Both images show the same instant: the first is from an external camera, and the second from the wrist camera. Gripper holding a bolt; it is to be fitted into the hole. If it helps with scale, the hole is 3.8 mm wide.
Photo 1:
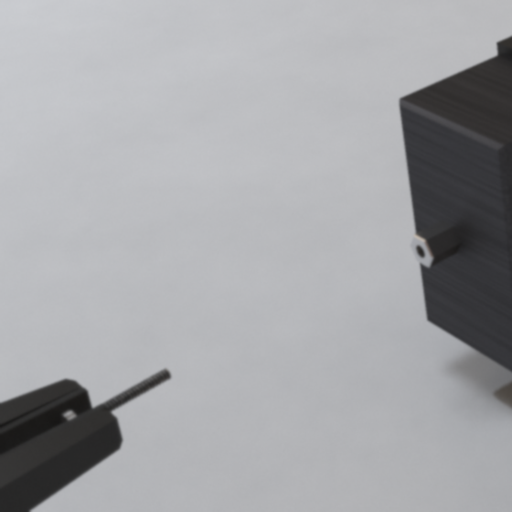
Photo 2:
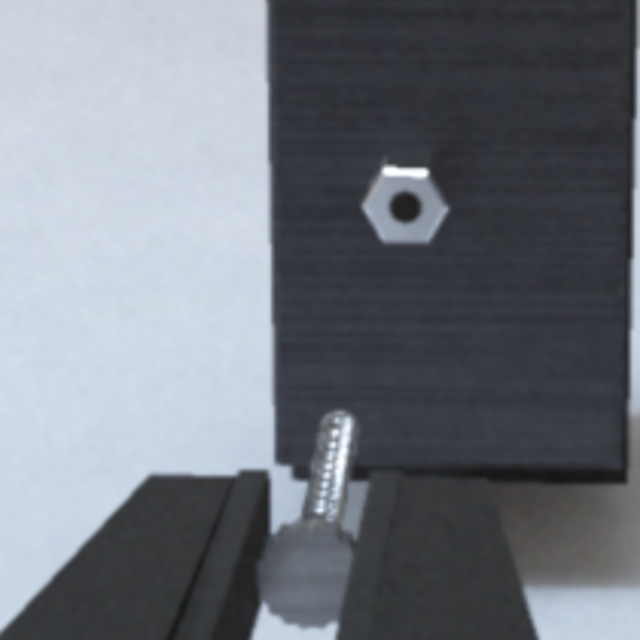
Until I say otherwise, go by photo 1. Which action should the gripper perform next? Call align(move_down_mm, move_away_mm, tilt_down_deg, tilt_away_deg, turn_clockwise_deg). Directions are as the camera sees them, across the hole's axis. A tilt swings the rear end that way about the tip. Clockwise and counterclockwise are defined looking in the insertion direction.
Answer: align(1.8, 1.1, -2, 0, 0)
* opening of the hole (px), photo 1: x=420, y=251
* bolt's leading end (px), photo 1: x=168, y=373
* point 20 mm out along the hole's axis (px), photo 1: x=359, y=283
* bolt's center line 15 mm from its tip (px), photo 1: x=112, y=404
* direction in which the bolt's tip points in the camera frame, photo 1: [0.74, -0.40, 0.54]
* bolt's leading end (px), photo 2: x=339, y=427
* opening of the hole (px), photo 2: x=405, y=207
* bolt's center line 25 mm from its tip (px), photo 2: x=311, y=572
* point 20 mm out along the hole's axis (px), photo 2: x=392, y=256
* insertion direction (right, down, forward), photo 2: [0.01, -0.23, 0.97]
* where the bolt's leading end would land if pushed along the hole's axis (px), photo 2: x=404, y=189
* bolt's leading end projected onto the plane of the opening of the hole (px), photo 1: x=419, y=244
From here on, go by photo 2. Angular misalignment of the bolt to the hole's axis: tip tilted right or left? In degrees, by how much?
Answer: left, 1 deg
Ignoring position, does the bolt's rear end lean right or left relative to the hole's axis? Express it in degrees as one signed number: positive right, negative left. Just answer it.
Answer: 1
